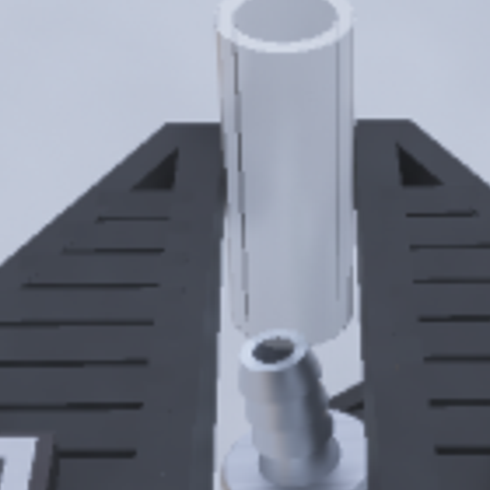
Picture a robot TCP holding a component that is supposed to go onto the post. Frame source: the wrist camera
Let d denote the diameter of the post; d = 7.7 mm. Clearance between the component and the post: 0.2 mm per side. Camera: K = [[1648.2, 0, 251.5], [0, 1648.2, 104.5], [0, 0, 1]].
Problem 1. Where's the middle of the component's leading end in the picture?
(291, 309)
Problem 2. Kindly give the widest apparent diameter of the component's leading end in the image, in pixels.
124 px
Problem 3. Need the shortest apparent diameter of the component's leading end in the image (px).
80 px
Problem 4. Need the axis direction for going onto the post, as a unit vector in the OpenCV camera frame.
[0.20, 0.87, 0.46]
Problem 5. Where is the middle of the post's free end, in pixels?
(273, 350)
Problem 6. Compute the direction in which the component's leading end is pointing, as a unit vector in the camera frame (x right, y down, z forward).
[0.03, 0.84, 0.55]
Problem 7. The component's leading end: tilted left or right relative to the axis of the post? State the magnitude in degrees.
left, 8.8°
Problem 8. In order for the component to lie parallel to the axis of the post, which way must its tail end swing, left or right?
left
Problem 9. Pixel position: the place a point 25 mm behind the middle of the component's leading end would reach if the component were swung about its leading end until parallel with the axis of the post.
(233, 54)
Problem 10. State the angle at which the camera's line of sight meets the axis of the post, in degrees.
54.3°
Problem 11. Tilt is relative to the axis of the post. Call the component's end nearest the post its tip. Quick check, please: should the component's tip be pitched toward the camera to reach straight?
Yes
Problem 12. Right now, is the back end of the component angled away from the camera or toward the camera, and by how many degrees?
Toward the camera, 6.4 degrees
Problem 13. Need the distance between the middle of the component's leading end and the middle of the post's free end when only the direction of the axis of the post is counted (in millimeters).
4 mm
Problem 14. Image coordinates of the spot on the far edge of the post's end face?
(269, 330)
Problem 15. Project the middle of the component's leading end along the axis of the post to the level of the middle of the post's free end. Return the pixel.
(299, 344)
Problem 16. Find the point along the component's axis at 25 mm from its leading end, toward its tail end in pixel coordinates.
(285, 63)
